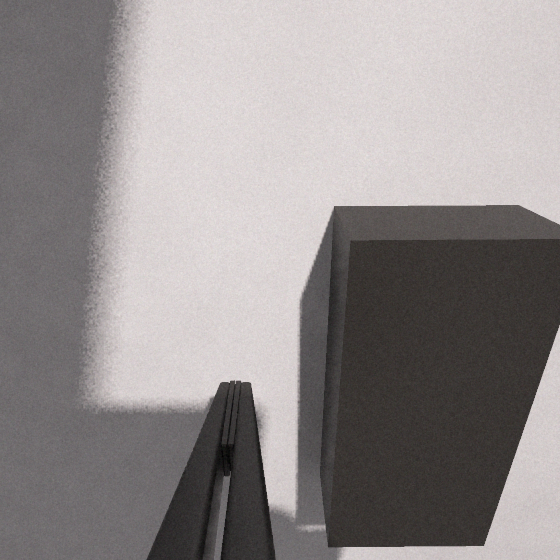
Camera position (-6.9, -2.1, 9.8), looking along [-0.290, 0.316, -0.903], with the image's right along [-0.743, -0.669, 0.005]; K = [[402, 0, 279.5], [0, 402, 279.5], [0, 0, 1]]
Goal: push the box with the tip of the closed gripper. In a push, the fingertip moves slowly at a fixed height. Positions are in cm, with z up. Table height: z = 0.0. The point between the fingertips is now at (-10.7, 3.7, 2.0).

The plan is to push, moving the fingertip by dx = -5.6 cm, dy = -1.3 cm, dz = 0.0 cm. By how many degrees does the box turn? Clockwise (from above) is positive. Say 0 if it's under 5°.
-31

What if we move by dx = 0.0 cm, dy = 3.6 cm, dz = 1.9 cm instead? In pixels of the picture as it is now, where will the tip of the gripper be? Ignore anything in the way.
(130, 542)

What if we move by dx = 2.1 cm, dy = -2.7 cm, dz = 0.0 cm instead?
(242, 270)
